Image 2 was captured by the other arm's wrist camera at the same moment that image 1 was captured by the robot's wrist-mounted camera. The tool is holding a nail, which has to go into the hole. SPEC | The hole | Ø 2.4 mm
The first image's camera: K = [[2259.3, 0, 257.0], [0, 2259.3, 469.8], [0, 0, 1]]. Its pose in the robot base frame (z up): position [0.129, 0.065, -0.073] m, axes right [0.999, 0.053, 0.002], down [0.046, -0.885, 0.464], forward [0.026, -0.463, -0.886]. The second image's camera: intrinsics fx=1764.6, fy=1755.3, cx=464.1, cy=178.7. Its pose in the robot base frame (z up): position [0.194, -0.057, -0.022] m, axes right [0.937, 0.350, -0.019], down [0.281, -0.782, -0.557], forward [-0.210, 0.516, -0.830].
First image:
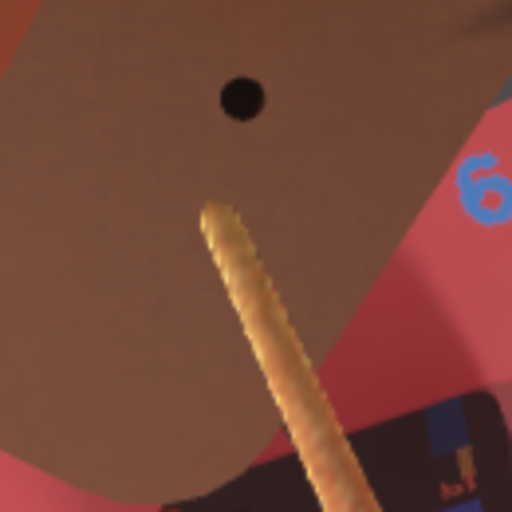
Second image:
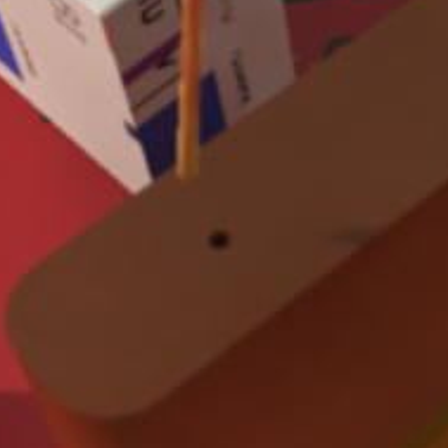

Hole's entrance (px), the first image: (243, 99)
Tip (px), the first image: (209, 199)
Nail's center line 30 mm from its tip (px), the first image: (350, 506)
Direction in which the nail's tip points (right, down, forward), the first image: [-0.18, -0.46, 0.87]
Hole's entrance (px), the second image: (219, 239)
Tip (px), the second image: (187, 184)
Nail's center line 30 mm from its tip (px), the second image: (192, 18)
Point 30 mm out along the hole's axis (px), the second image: (176, 73)
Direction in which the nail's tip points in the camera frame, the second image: [-0.15, 0.50, 0.85]
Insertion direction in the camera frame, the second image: [0.02, 0.56, 0.83]
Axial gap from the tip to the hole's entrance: 11.7 mm
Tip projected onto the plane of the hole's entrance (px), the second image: (203, 244)
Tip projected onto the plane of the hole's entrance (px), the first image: (213, 118)
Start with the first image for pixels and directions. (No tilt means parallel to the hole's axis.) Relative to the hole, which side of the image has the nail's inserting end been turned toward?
Left
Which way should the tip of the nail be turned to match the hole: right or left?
Right
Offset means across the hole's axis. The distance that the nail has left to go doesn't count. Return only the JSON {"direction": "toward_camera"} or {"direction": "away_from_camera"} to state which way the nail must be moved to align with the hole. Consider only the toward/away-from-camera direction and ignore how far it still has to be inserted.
{"direction": "toward_camera"}
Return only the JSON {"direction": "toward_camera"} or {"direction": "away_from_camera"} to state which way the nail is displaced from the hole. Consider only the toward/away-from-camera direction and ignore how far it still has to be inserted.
{"direction": "away_from_camera"}
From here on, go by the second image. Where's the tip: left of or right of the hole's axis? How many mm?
Left, 1.8 mm
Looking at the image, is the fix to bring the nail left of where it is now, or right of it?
The fix is to bring it right.
